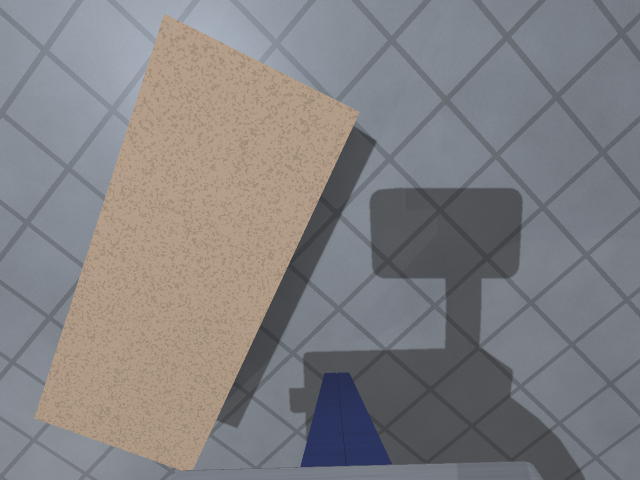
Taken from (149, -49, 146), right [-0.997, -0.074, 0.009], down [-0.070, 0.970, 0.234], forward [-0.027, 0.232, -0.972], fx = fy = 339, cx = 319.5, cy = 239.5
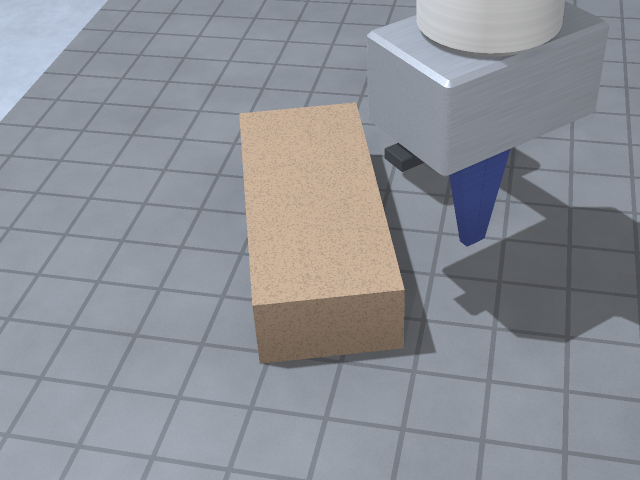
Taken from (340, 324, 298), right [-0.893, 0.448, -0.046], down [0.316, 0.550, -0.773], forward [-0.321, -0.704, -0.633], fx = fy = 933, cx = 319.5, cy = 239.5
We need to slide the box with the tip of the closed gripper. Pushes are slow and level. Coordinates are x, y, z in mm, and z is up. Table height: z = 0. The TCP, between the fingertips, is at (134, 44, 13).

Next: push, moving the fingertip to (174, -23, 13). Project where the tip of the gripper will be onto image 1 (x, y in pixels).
(249, 221)

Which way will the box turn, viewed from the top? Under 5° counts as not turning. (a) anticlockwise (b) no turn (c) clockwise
a

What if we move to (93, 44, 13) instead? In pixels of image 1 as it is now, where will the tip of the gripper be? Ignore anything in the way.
(427, 382)

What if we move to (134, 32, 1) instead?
(337, 336)
